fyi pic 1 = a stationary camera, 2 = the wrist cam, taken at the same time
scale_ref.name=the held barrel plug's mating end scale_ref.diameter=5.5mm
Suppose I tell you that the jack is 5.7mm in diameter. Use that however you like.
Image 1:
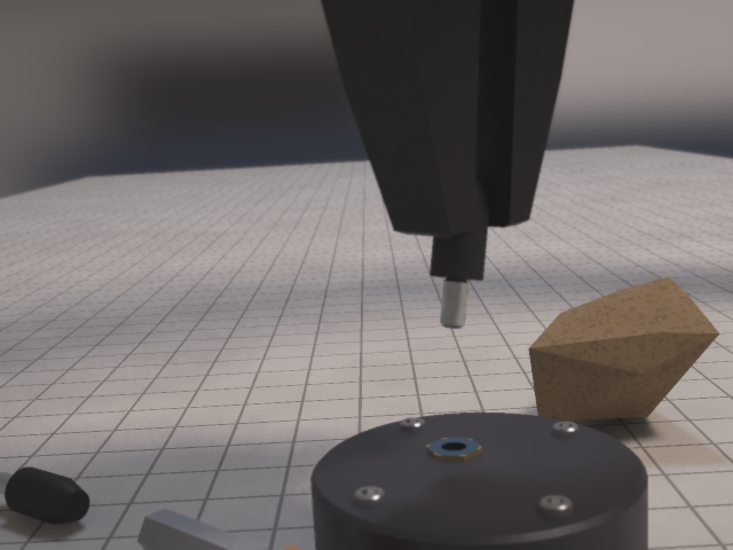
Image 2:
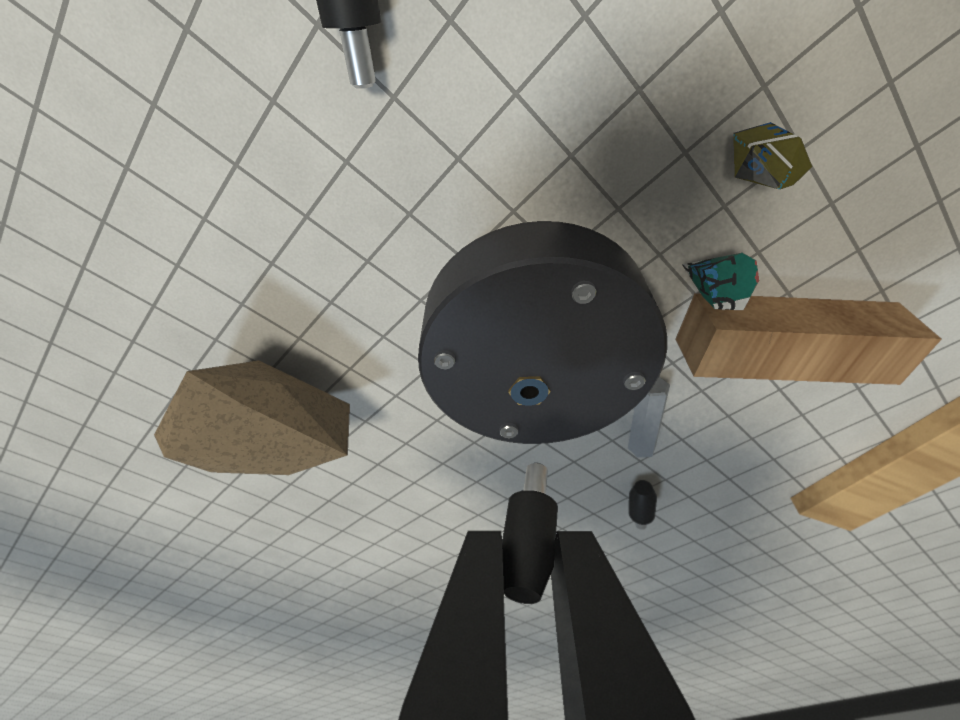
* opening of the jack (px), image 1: [453, 446]
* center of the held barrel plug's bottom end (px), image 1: [451, 327]
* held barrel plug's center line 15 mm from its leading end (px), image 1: [458, 259]
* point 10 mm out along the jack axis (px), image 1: [452, 404]
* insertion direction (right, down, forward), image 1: [0.06, 0.98, 0.17]
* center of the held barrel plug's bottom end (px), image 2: [537, 467]
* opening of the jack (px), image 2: [529, 392]
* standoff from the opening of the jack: 27.6 mm
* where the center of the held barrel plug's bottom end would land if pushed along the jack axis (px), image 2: [529, 390]
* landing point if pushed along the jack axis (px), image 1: [456, 447]
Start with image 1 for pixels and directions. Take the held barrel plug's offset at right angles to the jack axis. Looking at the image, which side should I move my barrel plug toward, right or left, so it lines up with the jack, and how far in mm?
Left, 0.7 mm
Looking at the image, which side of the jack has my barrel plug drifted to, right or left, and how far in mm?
Right, 0.7 mm
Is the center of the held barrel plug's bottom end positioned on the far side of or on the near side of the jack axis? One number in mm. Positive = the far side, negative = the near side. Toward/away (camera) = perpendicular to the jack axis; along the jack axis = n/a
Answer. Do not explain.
-0.5
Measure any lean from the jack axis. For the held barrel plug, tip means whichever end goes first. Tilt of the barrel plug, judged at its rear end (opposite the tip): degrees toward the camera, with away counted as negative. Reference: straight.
-8°
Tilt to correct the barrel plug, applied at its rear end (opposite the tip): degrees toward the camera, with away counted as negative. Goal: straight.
8°
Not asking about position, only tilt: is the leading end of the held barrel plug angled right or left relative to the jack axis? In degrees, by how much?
left, 7°
